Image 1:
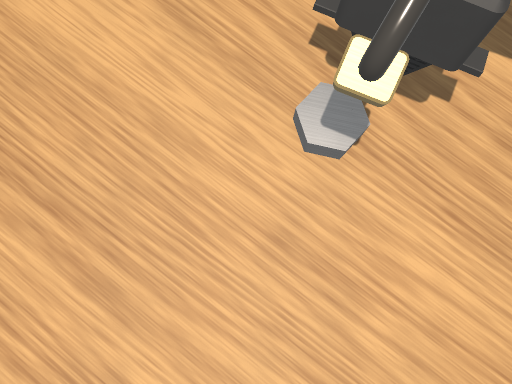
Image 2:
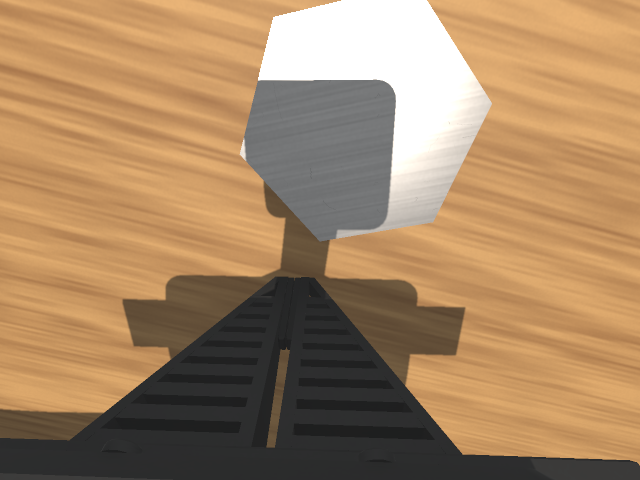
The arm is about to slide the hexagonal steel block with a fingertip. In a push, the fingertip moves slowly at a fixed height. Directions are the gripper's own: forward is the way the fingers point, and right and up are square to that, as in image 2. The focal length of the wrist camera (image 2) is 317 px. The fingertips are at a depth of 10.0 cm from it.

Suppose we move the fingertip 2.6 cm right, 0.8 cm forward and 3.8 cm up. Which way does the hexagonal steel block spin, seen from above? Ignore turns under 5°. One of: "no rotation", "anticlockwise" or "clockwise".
anticlockwise

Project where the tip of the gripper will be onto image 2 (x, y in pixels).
[389, 156]

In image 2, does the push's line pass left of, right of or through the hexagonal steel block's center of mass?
Right of it
